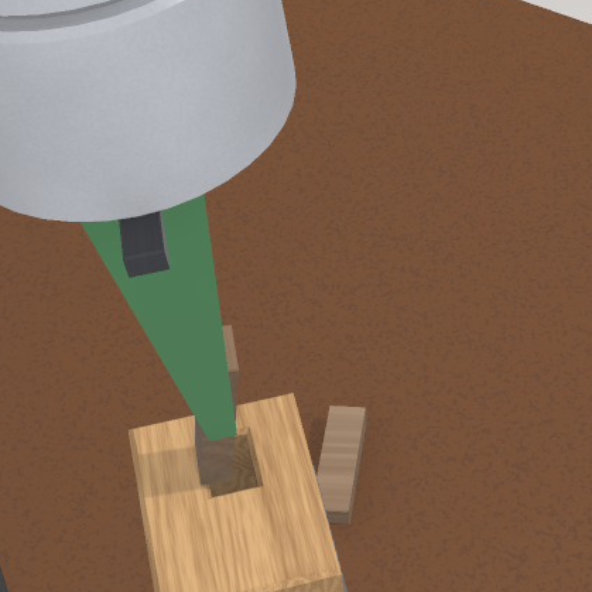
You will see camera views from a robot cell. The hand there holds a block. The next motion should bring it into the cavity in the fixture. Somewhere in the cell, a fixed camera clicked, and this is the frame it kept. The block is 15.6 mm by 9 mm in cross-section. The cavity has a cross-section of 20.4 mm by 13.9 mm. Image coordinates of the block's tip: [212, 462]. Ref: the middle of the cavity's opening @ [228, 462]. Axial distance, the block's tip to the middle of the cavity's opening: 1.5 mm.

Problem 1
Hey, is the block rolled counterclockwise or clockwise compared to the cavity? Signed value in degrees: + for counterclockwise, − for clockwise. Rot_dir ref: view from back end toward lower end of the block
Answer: -3
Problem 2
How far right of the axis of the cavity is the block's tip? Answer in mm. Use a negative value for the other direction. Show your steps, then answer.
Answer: Lower end at [212, 462], cavity at [228, 462]
Gap along the axis ≈ 1.5 mm
Pushed straight in, it lands at [213, 465]
Its miss has a component of 15.0 px left
Scale that way ≈ 3.44 px/mm
Offset = 15.0 / 3.44 = 4.4 mm
Answer: -4.4
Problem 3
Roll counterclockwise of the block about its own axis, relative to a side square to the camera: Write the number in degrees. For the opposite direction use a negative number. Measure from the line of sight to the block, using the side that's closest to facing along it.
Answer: 9
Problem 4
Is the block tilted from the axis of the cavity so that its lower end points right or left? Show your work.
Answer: Lower end at [212, 462]
10 mm back along its center line: [213, 443]
If it were straight, that would be at [208, 441]
The difference has a component of 5.2 px right
At about 3.51 px/mm, that's 5.2 / 3.51 = 1.5 mm
Its back end leans asin(1.5 / 10) = 9° that way, so its lower end points left
Answer: Left
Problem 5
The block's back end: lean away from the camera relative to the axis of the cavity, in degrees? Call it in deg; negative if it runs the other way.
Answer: -6
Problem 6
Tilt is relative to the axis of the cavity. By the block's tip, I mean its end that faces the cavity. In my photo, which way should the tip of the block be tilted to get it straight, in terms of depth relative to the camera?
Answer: Toward the camera
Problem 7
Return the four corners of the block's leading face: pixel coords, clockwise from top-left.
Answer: [196, 443], [223, 440], [229, 481], [202, 484]
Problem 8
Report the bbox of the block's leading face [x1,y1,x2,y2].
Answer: [196, 440, 229, 484]
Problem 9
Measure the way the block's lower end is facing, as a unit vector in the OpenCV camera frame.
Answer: [-0.16, 0.63, 0.76]
